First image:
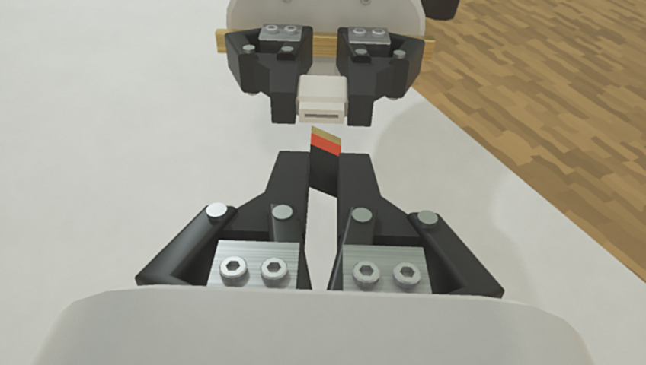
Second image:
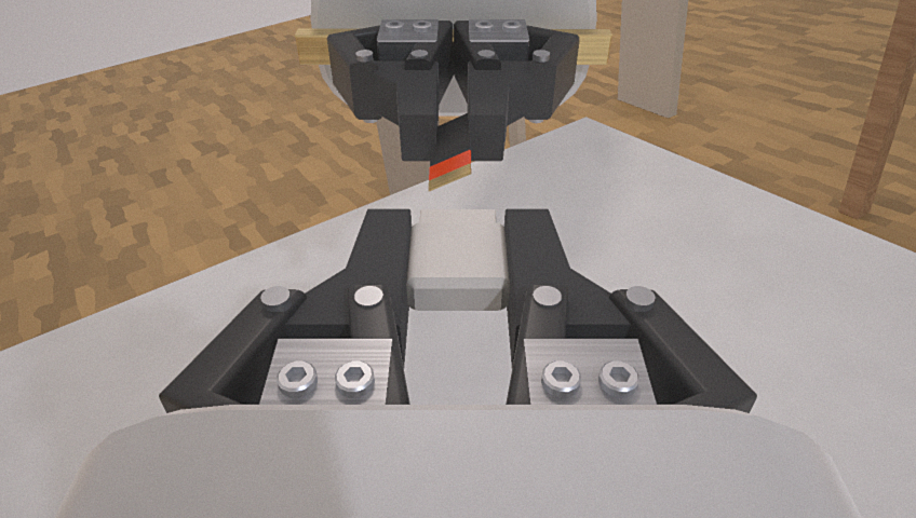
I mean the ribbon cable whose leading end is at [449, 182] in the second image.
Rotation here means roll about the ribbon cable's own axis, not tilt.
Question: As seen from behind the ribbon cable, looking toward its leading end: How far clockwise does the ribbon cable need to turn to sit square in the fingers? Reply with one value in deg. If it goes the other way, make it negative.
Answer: -26
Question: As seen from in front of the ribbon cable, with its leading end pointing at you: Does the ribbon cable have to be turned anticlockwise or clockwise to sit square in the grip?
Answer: clockwise
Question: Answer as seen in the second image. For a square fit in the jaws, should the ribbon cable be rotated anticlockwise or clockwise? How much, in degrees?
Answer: 26° clockwise
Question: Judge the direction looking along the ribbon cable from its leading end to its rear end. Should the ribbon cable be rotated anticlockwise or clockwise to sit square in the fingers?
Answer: clockwise
